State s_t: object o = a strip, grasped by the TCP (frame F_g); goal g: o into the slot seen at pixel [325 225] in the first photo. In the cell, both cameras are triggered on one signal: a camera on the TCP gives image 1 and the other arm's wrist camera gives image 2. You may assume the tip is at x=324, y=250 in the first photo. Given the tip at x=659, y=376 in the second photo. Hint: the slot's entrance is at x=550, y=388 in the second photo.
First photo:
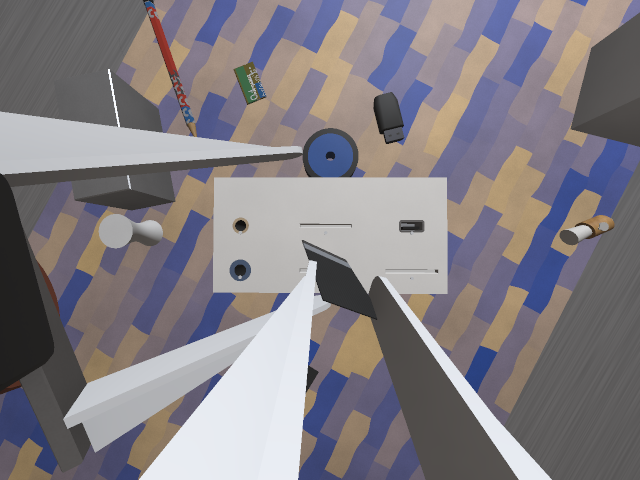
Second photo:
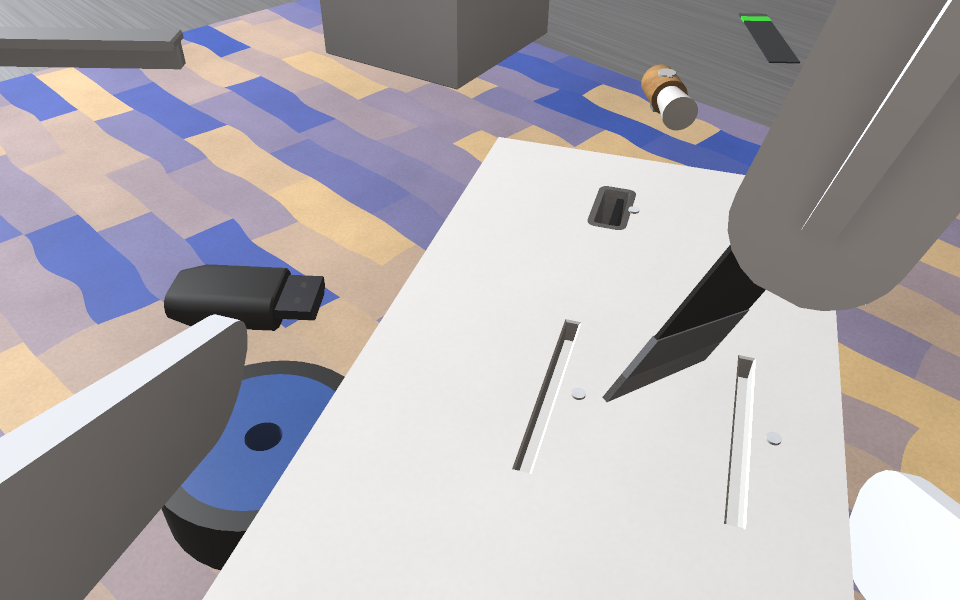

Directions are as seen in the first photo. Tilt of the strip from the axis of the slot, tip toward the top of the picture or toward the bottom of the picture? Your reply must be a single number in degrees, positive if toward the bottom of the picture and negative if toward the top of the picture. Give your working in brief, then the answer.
Tip at x=324, y=250
30 mm back along its center line: x=340, y=281
If it were straight, that would be at x=325, y=252
The difference has a component of 29.6 px toward the bottom of the picture
At about 2.33 px/mm, that's 29.6 / 2.33 = 12.7 mm
Its back end leans asin(12.7 / 30) = 25° that way, so its tip points toward the top of the picture
=> -25
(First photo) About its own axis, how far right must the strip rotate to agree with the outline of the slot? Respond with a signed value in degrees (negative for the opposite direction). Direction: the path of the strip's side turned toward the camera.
-29
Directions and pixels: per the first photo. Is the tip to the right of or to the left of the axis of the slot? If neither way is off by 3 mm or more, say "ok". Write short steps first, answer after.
Tip at x=324, y=250, slot at x=325, y=225
Gap along the axis ≈ 7.2 mm
Pushed straight in, it lands at x=324, y=250
Its miss has a component of 1.0 px left
Scale that way ≈ 1.71 px/mm
Offset = 1.0 / 1.71 = 0.6 mm
=> ok
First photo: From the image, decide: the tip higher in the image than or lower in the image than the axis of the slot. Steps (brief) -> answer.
Tip at x=324, y=250, slot at x=325, y=225
Gap along the axis ≈ 7.2 mm
Pushed straight in, it lands at x=324, y=250
Its miss has a component of 24.4 px toward the bottom of the picture
Scale that way ≈ 1.71 px/mm
Offset = 24.4 / 1.71 = 14.3 mm
=> Lower
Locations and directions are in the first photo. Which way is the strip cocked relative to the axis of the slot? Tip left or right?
Left
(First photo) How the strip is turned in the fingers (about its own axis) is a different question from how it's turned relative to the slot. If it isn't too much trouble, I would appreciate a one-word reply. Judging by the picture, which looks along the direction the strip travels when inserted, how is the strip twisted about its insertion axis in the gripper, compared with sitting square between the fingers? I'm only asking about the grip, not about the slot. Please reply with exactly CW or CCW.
CW
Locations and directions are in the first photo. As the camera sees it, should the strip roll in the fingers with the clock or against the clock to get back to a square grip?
against the clock
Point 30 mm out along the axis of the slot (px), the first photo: x=326, y=220
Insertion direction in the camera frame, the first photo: [0.02, 0.02, 1.00]
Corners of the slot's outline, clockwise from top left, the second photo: x=566, y=320, x=579, y=323, x=529, y=471, x=514, y=468
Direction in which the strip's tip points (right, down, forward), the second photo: [-0.48, 0.73, 0.48]
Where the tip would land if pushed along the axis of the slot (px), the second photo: x=651, y=414
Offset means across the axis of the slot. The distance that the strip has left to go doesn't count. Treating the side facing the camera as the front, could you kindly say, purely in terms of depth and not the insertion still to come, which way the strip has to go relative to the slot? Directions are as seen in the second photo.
Toward the back
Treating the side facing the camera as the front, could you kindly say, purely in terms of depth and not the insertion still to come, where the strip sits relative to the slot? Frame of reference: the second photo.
In front of it
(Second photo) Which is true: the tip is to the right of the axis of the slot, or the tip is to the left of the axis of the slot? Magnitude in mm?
Right, 14.2 mm
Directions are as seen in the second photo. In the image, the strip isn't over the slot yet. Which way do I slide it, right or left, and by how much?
Left, 14.2 mm
